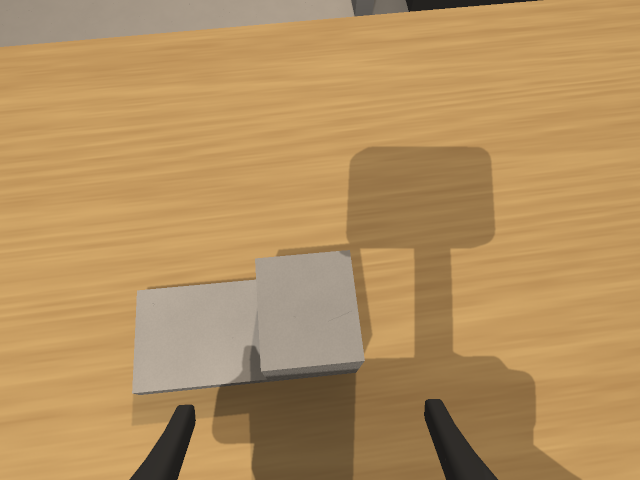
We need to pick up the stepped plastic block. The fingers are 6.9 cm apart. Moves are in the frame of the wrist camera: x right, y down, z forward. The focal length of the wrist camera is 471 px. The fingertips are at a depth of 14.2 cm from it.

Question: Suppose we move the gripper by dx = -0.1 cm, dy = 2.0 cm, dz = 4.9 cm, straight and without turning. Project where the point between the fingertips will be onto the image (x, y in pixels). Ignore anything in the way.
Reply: [310, 417]

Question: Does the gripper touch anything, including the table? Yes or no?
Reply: No

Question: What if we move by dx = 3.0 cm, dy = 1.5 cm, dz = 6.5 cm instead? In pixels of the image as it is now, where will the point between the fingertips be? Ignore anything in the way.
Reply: [382, 392]

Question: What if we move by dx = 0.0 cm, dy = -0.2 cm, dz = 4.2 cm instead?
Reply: [313, 367]

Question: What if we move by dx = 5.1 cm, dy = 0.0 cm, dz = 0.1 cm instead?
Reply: [478, 410]

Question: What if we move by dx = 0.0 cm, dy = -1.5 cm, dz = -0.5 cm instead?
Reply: [310, 367]
